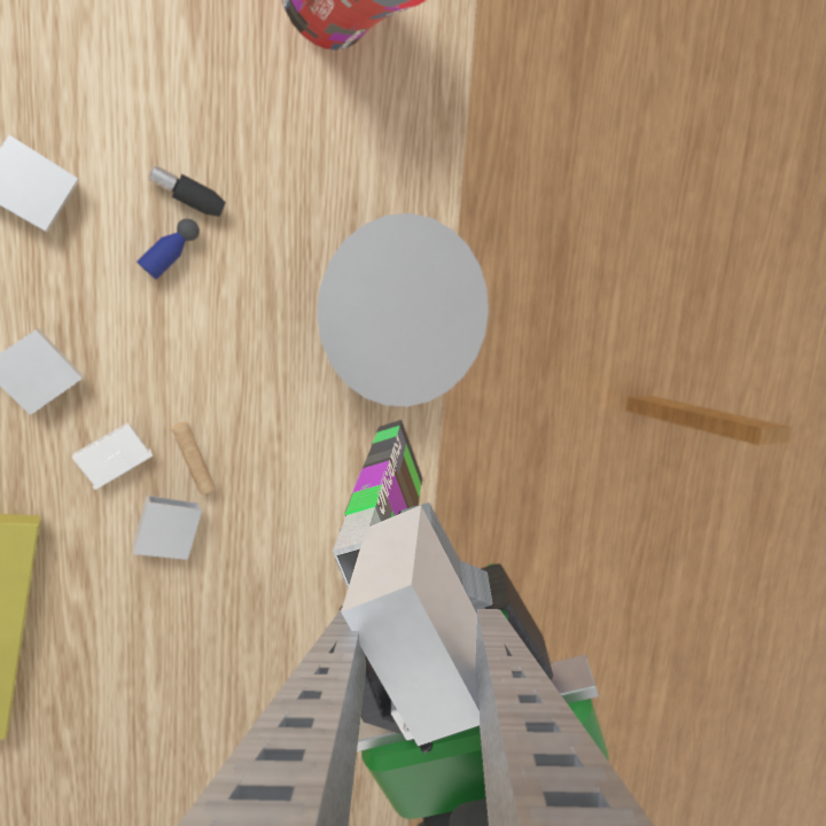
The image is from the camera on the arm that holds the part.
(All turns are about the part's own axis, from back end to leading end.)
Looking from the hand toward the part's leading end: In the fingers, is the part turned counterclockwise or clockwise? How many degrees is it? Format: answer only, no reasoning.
counterclockwise, 26 degrees
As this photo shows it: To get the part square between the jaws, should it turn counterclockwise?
no
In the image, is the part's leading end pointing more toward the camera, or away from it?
away
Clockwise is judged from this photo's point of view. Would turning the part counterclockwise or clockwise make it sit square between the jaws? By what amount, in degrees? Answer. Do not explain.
clockwise, 26 degrees
